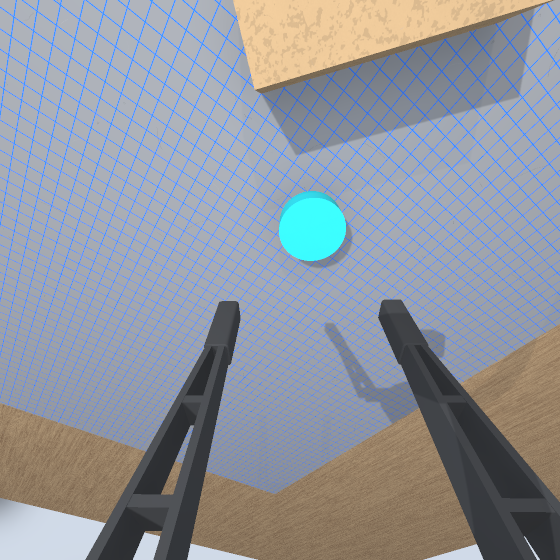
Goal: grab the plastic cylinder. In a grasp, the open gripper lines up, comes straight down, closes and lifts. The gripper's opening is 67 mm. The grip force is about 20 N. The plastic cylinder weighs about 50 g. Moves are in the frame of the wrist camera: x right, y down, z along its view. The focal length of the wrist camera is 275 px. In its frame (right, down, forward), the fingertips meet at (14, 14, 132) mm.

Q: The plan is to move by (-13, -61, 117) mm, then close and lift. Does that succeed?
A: No
